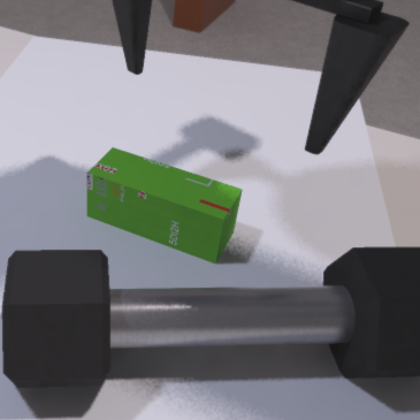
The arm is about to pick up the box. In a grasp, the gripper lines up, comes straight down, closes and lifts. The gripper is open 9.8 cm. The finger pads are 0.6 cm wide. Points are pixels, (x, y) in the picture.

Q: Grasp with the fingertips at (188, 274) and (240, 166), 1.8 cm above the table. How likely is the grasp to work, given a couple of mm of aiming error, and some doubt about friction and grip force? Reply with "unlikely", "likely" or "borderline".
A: borderline
